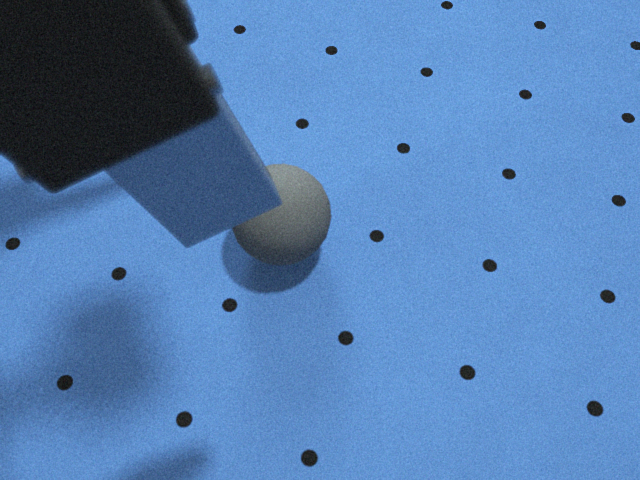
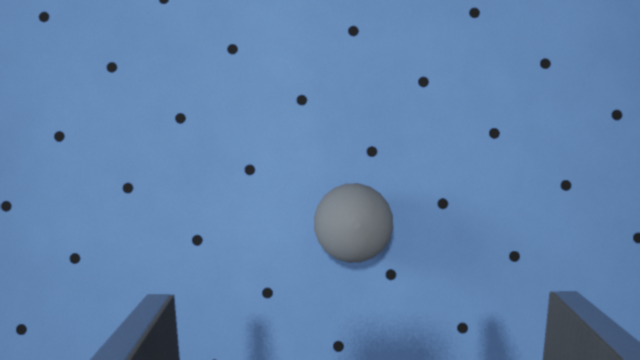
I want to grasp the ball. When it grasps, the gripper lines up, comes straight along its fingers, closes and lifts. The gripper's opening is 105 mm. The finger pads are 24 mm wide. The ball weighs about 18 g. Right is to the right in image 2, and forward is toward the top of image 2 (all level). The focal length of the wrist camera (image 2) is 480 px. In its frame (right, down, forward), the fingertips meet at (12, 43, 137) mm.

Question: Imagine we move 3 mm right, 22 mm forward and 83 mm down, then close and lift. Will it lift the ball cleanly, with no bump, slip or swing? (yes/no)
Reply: no

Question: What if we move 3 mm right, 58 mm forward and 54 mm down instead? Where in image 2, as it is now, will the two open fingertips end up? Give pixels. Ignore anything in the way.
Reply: (227, 150) and (488, 147)

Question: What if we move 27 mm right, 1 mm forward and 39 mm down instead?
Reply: (282, 301) and (569, 299)

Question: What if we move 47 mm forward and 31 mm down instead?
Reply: (205, 174) and (502, 172)

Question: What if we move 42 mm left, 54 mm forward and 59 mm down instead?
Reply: (120, 161) and (374, 158)
